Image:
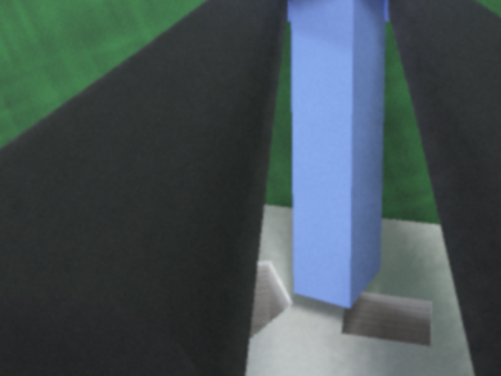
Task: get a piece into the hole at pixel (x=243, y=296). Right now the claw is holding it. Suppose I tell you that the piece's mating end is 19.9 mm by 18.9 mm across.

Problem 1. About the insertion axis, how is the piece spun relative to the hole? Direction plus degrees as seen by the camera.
CCW 9°

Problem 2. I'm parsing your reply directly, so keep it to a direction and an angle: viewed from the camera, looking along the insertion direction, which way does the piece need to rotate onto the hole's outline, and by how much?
clockwise 9°

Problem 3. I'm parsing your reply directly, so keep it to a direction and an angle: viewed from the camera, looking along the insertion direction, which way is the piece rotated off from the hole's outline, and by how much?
counterclockwise 9°

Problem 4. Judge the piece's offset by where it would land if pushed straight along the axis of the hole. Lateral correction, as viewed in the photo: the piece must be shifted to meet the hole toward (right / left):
Left

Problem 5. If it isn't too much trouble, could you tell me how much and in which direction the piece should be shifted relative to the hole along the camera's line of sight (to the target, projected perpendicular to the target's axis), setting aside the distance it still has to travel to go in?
2.8 mm away from the camera

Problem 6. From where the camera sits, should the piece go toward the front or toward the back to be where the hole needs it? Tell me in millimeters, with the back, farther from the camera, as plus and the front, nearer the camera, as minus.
+2.8 mm

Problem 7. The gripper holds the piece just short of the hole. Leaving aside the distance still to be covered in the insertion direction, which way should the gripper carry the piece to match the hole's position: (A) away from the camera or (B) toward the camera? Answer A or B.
A
